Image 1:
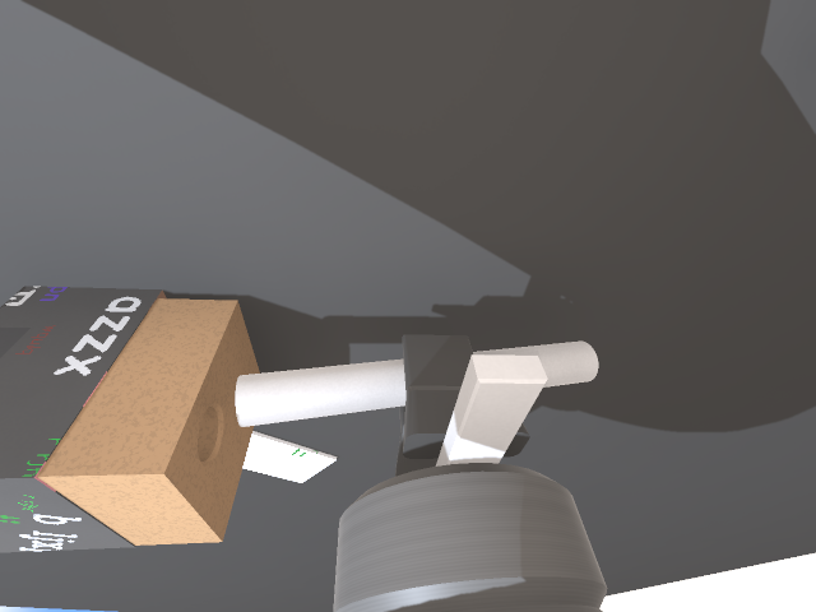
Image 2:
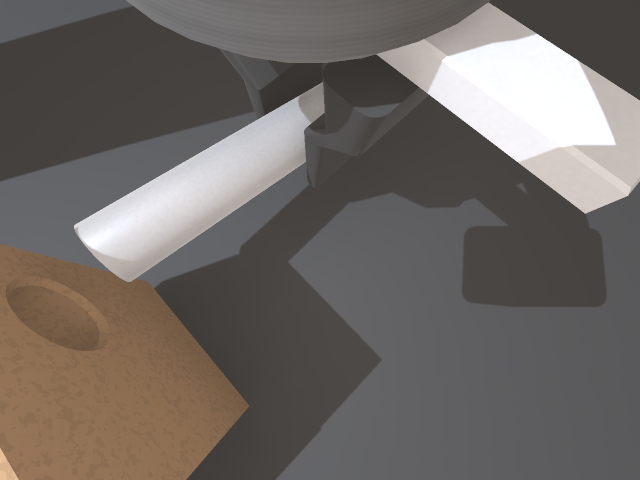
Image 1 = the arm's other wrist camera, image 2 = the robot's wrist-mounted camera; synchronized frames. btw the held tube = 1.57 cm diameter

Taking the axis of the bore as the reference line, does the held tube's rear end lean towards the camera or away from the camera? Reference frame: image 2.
Away
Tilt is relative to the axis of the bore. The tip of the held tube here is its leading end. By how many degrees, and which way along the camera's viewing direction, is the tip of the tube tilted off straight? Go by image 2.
7° toward the camera
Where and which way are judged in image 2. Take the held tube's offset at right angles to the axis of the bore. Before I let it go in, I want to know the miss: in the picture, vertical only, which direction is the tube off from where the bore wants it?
Up
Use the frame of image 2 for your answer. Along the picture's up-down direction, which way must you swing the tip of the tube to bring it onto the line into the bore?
Downward
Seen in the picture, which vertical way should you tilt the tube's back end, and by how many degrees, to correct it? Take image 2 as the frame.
Up, 6°
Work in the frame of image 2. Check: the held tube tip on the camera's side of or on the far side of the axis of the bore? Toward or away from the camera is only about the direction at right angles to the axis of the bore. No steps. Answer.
Far side
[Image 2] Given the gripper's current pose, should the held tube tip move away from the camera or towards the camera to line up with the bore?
Towards
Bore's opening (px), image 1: (211, 433)
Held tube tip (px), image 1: (241, 400)
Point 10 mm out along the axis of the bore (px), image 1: (245, 433)
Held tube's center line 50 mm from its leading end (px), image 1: (399, 382)
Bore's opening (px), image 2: (64, 312)
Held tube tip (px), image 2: (104, 254)
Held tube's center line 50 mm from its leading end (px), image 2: (281, 142)
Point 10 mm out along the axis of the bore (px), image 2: (110, 275)
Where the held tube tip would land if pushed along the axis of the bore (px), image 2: (67, 283)
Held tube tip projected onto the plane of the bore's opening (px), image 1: (210, 401)
